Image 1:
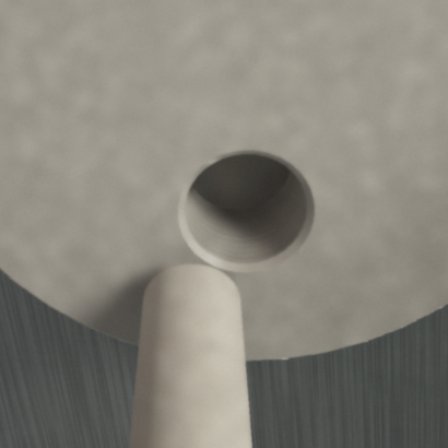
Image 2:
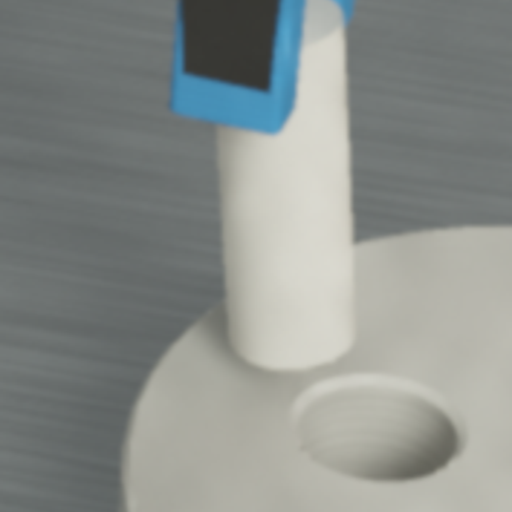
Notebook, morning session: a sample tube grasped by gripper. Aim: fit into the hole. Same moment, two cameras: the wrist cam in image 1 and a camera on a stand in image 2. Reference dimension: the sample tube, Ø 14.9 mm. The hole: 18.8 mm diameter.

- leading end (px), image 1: (191, 298)
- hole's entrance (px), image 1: (246, 213)
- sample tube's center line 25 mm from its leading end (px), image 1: (190, 434)
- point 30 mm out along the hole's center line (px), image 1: (265, 336)
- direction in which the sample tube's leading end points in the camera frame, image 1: [0.01, -0.48, 0.88]
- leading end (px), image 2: (292, 341)
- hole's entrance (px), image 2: (378, 426)
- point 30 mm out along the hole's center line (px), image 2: (402, 212)
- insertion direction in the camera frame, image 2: [-0.06, 0.84, 0.53]
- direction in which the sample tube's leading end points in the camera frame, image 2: [0.06, 0.87, 0.49]
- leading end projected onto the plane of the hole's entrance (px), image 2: (290, 361)
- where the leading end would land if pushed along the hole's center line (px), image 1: (191, 287)

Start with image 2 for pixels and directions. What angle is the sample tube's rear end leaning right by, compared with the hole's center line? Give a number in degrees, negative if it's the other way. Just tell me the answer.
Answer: -7.2

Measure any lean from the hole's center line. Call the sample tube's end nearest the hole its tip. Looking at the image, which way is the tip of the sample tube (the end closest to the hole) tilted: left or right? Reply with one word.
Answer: right

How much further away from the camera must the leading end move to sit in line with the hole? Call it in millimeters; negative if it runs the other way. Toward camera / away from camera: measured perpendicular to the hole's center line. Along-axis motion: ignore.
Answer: -11.0

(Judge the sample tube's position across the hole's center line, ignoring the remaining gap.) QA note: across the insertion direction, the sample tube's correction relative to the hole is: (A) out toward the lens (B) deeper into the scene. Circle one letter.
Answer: A

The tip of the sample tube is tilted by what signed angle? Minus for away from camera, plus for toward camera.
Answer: +2.0°

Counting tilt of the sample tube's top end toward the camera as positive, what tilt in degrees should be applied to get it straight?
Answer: 2.0°

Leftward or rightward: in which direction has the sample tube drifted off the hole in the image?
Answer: Leftward

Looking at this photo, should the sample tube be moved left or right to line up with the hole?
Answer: It should be moved right.
